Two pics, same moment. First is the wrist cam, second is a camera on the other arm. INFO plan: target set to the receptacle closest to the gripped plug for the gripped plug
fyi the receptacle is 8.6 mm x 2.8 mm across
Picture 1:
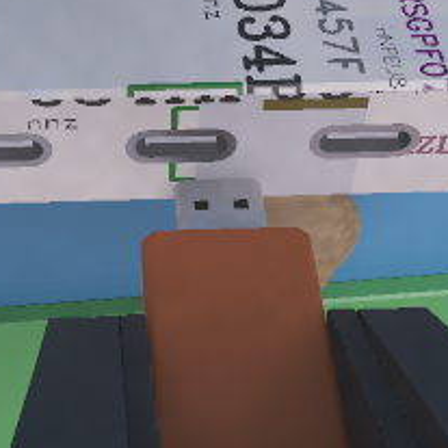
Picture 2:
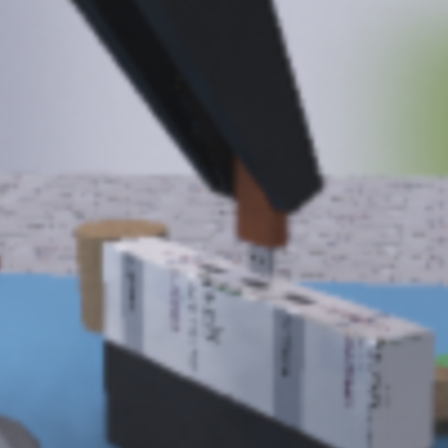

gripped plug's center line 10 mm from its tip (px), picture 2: (261, 230)
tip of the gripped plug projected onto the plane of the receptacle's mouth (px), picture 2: (261, 278)
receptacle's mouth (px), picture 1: (181, 146)

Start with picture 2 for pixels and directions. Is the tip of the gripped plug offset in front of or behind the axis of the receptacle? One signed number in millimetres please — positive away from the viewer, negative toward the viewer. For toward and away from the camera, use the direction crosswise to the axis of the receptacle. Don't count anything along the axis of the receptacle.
+5.3

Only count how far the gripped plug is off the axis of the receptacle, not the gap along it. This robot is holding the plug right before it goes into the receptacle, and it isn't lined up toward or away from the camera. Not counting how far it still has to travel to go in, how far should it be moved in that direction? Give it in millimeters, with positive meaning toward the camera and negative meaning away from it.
+5.3 mm

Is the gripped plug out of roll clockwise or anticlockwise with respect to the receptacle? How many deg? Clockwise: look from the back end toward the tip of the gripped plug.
0 degrees
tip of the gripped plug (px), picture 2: (261, 272)
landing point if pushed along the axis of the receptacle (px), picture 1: (215, 175)
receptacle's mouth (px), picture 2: (254, 283)
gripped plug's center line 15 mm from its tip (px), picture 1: (233, 319)
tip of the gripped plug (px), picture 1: (217, 185)
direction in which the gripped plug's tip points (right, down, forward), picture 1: [-0.03, -0.70, 0.72]

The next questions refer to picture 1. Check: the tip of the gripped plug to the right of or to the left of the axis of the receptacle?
right

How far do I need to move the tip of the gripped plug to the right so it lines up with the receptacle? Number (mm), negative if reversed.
-2.9

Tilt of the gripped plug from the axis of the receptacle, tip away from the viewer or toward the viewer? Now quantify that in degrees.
0 degrees
